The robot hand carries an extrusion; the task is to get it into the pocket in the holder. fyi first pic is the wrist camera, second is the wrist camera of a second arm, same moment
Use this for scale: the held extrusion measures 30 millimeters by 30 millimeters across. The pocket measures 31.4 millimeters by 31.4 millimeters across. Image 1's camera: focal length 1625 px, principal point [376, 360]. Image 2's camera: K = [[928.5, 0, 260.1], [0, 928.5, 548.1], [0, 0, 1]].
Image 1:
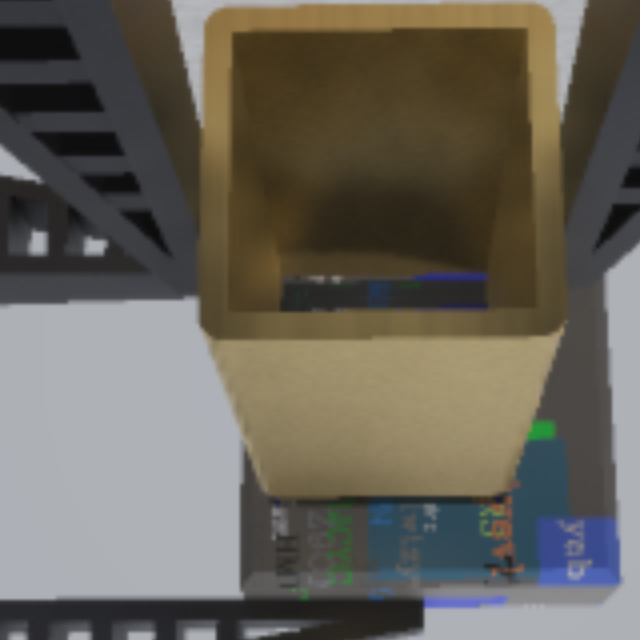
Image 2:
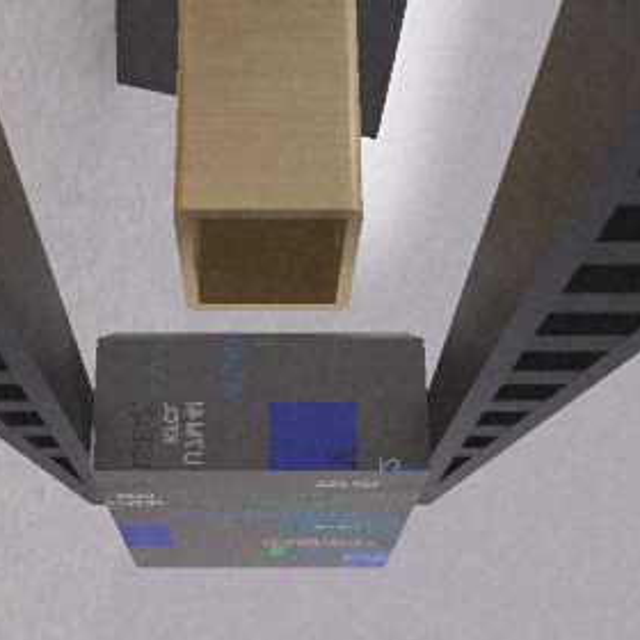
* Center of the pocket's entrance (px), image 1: [386, 390]
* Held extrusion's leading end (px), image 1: [384, 374]
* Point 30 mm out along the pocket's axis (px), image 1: [386, 323]
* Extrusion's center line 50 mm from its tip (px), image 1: [382, 225]
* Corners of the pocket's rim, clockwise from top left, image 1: [271, 282], [499, 279], [506, 503], [269, 506]
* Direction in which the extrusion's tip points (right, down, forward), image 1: [0.01, 0.28, 0.96]
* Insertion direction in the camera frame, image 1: [0.01, 0.28, 0.96]
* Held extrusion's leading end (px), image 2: [267, 264]
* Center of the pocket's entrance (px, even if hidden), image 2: [242, 387]
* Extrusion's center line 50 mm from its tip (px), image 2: [267, 29]
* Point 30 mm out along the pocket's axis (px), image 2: [243, 230]
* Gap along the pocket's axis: 0.023 m
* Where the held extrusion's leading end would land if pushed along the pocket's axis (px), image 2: [268, 387]
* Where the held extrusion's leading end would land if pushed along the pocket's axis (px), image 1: [385, 420]
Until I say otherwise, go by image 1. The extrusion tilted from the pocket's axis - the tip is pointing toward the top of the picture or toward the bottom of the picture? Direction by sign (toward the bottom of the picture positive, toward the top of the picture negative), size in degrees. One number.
0
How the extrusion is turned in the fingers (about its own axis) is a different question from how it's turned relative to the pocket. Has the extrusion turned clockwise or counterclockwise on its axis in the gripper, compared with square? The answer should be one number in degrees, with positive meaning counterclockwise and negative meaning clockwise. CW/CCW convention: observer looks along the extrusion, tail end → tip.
0
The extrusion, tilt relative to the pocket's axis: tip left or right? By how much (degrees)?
0°
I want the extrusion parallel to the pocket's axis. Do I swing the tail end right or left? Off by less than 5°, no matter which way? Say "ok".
ok
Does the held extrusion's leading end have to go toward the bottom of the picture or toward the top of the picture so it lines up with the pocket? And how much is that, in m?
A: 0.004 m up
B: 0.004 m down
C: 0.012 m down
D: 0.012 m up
A
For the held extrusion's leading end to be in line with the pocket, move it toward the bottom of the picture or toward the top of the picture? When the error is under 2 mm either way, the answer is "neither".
Up
